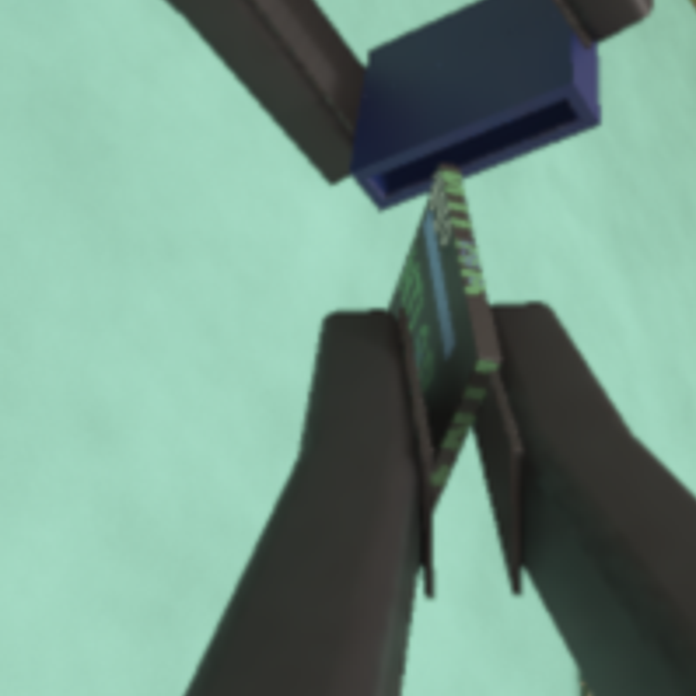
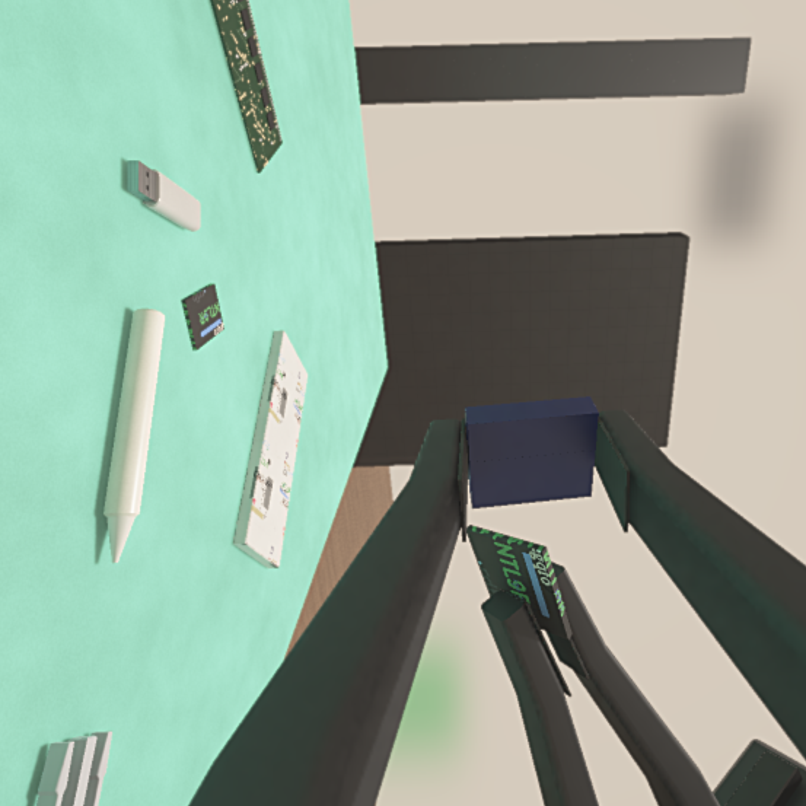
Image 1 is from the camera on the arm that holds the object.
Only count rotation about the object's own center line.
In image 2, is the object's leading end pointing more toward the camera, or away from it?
toward
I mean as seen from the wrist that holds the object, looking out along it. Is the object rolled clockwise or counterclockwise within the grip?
clockwise
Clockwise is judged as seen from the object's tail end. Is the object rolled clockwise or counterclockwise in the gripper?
clockwise
